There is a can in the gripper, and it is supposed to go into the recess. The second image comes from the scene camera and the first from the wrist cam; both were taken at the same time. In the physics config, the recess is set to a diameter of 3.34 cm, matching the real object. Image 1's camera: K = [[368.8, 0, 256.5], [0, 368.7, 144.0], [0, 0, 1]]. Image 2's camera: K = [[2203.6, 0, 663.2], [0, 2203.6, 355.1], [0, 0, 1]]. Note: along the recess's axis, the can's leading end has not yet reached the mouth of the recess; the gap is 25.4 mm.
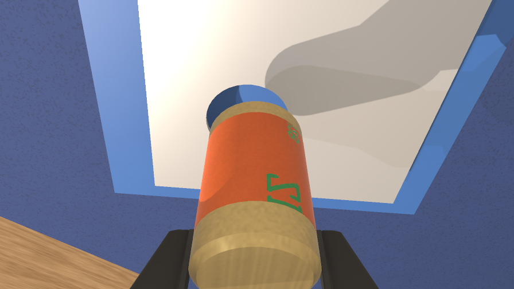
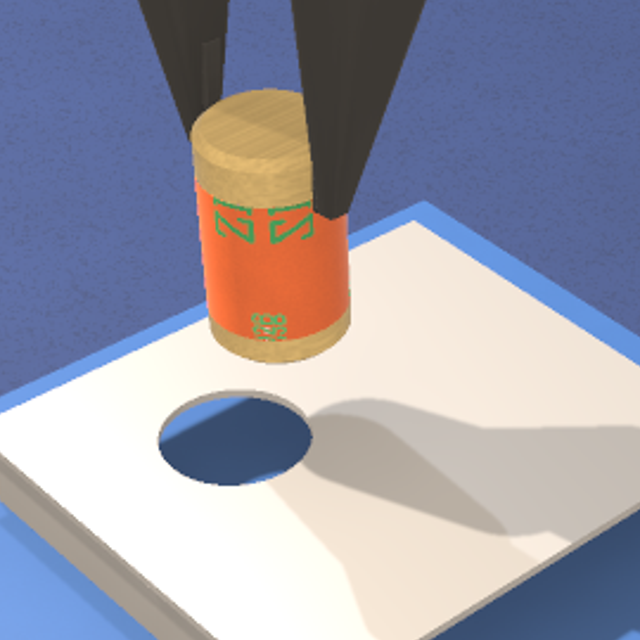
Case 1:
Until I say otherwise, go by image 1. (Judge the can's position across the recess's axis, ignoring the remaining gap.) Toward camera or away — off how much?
11.8 mm toward the camera.
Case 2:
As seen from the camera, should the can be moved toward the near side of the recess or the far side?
far
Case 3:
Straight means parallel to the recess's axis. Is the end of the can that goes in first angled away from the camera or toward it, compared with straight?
toward
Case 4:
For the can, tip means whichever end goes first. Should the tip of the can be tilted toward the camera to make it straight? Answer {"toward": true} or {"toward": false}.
{"toward": false}
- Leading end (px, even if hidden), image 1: (255, 136)
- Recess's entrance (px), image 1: (247, 121)
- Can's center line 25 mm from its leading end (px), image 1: (255, 192)
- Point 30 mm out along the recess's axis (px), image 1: (245, 171)
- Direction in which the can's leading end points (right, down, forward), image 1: [0.00, -0.64, 0.76]
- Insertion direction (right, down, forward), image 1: [0.00, -0.62, 0.78]
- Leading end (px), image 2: (281, 326)
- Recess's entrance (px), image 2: (235, 436)
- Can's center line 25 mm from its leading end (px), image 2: (274, 230)
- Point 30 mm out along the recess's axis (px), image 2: (228, 325)
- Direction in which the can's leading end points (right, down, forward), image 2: [-0.05, 0.78, 0.62]
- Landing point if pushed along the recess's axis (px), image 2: (285, 418)
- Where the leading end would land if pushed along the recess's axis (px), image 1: (255, 96)
